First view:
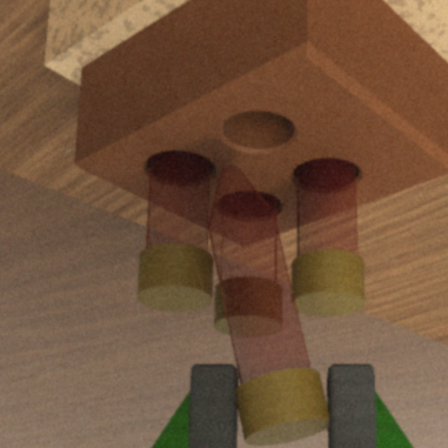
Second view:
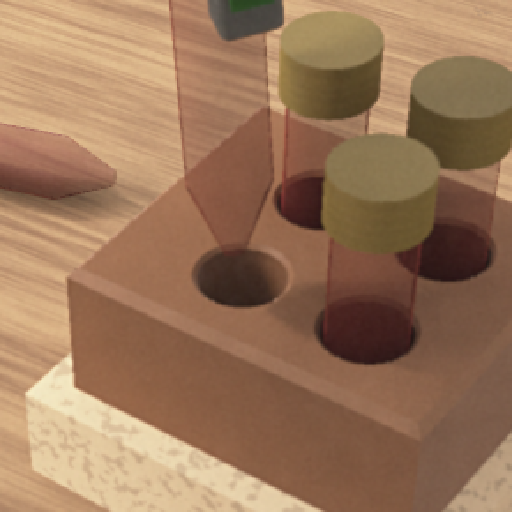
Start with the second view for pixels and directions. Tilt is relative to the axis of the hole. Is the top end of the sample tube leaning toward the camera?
No
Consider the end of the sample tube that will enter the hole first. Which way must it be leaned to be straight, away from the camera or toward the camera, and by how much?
Away from the camera, 11°
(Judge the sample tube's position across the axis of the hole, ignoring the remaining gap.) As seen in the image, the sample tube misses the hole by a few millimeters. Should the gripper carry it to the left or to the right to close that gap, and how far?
To the right, 1 mm
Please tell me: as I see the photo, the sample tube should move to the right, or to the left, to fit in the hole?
To the right
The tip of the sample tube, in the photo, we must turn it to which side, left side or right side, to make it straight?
left
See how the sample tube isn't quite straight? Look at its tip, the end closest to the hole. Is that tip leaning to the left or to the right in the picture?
Right
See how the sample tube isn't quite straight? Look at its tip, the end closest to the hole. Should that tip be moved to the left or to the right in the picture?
Left
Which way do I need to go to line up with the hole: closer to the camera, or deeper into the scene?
Deeper into the scene.
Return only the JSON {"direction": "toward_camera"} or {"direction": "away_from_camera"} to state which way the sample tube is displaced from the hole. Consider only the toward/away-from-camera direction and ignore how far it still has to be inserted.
{"direction": "toward_camera"}
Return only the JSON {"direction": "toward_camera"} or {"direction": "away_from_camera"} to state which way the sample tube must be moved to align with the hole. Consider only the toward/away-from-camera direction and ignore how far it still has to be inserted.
{"direction": "away_from_camera"}
